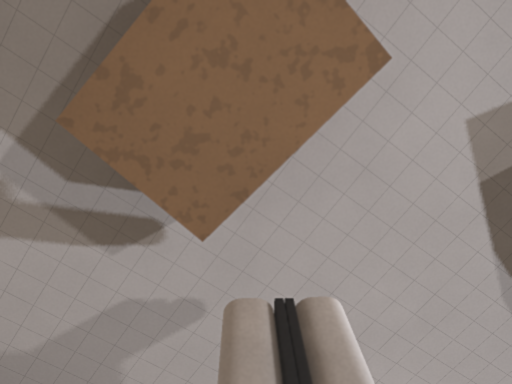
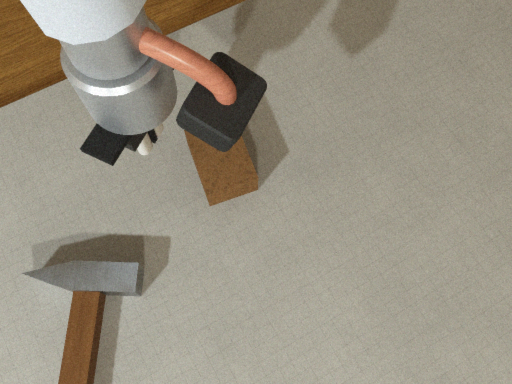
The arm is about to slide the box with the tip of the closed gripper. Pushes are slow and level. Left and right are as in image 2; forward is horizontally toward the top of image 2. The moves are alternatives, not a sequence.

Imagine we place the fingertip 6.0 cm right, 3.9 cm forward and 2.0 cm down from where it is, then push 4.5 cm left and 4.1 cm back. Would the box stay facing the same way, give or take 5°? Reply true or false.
false

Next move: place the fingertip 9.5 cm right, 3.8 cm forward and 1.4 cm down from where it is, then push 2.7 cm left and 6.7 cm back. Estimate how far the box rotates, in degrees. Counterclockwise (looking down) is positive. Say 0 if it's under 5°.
-34

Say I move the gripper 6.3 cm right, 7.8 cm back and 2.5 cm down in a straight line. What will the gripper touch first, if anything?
The box

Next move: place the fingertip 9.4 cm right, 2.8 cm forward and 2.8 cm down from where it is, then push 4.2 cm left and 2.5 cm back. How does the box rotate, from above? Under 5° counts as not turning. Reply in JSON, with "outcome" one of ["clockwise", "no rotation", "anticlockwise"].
{"outcome": "anticlockwise"}

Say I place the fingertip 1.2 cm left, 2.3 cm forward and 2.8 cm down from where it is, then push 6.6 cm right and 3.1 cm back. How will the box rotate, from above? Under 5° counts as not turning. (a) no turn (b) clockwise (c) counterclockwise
b
